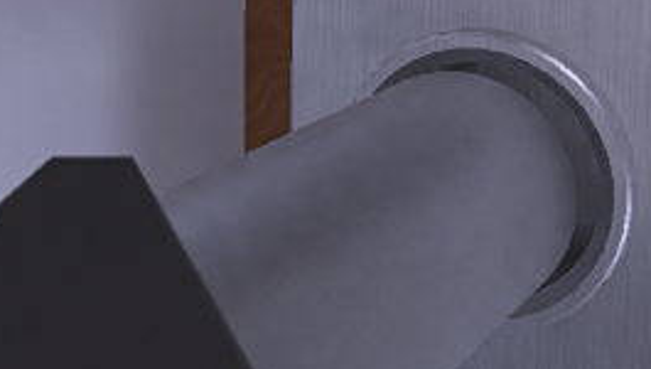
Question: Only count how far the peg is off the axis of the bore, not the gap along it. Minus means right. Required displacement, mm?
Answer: -0.9 mm

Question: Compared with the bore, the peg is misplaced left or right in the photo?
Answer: Left

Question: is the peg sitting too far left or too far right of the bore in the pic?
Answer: too far left
